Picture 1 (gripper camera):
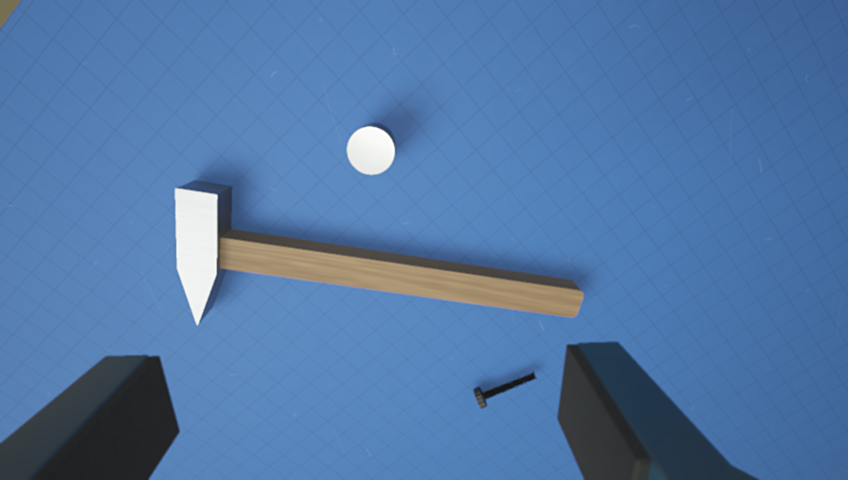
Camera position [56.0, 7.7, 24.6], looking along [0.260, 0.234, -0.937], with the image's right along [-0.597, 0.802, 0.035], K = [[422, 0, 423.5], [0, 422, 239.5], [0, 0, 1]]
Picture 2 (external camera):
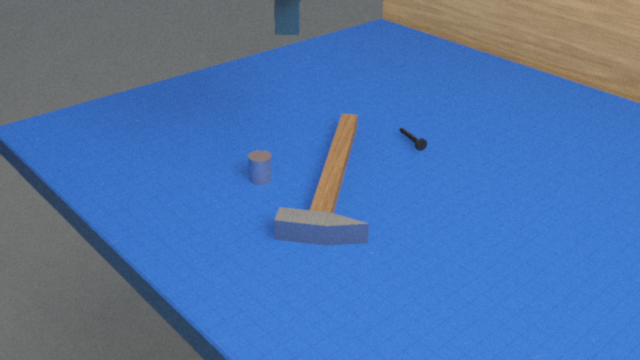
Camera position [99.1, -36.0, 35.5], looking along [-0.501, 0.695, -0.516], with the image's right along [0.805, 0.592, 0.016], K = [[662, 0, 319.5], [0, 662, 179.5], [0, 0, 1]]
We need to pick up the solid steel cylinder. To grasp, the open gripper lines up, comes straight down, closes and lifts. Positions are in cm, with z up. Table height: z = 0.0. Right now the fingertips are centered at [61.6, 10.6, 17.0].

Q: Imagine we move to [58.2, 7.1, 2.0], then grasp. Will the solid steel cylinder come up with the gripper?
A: No

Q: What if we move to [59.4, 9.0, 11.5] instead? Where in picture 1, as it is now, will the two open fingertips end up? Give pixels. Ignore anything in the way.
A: [245, 202] and [512, 197]

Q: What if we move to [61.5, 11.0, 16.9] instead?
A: [190, 394] and [573, 382]

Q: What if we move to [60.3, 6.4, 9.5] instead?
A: [187, 166] and [428, 162]

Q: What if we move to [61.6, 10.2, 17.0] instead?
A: [150, 383] and [545, 371]

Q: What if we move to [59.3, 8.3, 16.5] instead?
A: [126, 245] and [547, 236]
